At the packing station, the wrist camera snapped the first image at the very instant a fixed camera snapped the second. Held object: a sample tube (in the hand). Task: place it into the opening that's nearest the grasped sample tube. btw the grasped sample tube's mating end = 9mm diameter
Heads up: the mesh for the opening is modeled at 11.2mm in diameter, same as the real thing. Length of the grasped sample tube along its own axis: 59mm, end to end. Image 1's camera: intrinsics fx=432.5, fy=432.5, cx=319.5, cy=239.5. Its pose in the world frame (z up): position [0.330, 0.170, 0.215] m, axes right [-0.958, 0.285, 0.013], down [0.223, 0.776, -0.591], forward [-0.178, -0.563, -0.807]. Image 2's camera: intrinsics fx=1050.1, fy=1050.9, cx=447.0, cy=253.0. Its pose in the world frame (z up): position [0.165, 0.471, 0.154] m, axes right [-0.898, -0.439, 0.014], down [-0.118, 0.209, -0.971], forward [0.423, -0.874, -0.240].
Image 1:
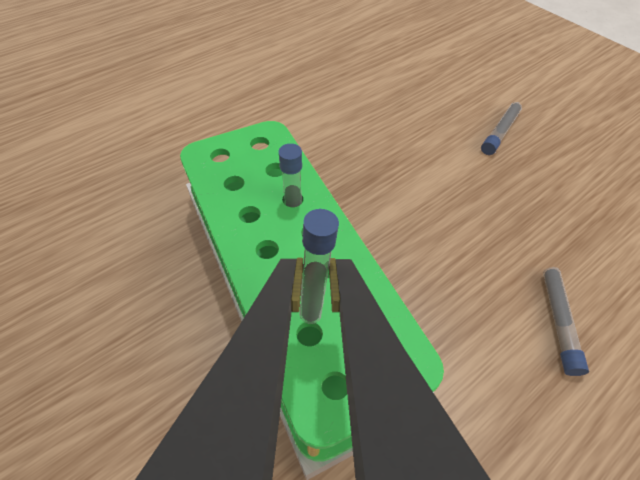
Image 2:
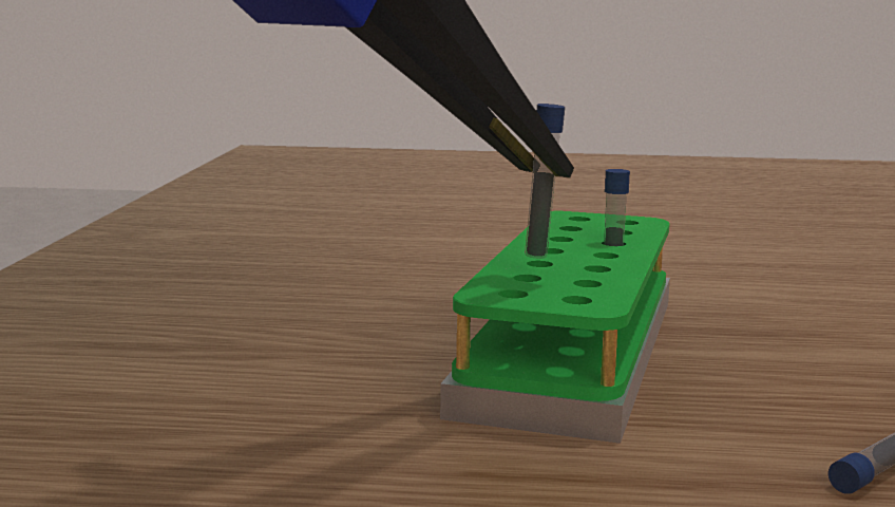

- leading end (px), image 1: x=310, y=315
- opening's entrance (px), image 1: x=309, y=333
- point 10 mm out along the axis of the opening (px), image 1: x=309, y=323
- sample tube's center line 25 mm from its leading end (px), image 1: x=314, y=282
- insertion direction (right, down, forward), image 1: [-0.01, 0.59, 0.81]
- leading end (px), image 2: x=535, y=255
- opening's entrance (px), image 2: x=527, y=278
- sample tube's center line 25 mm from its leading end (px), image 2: x=542, y=194
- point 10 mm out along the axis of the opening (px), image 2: x=528, y=253
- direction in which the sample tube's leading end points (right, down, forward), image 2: [-0.08, 0.96, 0.26]
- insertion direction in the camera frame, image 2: [-0.01, 0.97, 0.24]
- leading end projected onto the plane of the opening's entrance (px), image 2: x=535, y=276
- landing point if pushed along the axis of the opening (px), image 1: x=310, y=323
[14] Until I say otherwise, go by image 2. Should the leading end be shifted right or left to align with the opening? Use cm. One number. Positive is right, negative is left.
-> -0.30
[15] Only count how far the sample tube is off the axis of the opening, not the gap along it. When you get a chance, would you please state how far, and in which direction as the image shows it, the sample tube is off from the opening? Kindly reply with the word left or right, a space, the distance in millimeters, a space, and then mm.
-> right 3.0 mm
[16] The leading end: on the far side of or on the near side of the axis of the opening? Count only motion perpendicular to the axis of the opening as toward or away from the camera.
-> far side
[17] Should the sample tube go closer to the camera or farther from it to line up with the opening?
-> Closer
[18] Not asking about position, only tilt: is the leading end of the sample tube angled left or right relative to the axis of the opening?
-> left
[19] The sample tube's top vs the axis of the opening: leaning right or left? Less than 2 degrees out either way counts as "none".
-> right
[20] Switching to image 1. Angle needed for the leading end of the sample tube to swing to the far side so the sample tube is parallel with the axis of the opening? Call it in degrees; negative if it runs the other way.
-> +1.4
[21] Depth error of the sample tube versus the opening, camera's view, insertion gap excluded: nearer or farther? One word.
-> farther
